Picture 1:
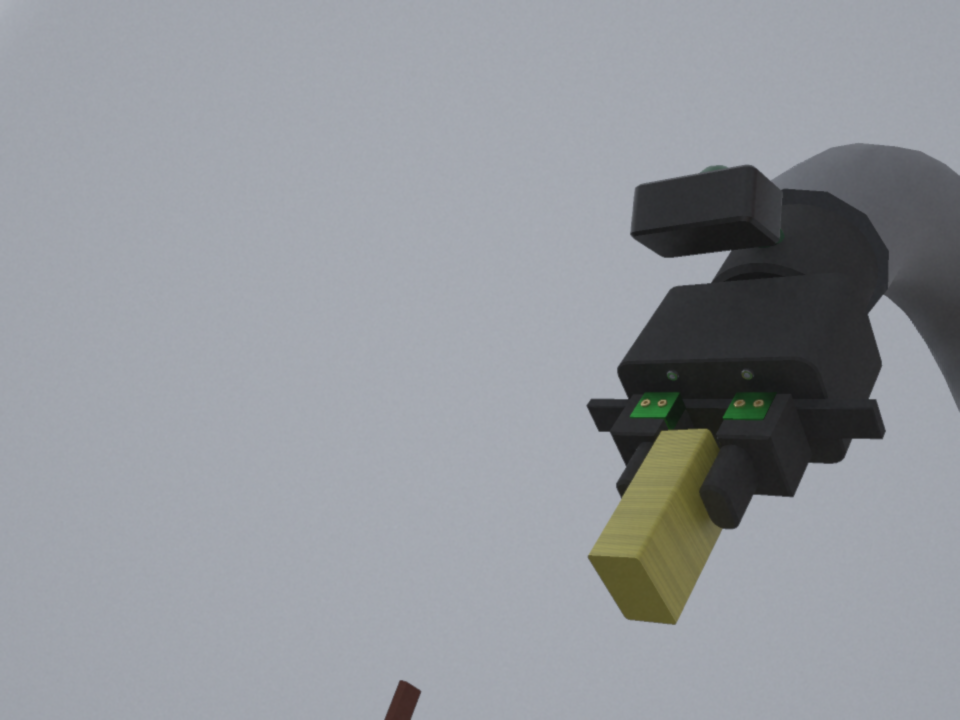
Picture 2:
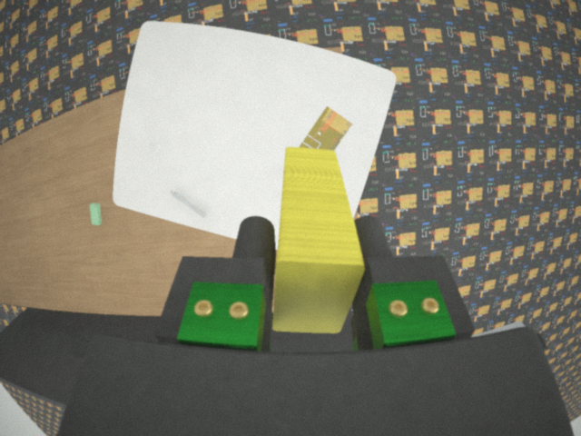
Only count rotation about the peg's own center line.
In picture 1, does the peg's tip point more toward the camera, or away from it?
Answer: toward
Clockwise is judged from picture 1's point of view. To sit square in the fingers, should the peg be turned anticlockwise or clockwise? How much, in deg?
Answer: 4.9° clockwise
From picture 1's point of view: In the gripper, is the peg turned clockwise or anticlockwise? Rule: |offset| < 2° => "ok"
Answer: anticlockwise
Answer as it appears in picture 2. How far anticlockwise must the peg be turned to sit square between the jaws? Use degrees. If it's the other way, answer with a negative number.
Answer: 4.9
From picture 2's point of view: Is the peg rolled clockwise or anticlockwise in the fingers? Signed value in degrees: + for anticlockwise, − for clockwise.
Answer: -4.9
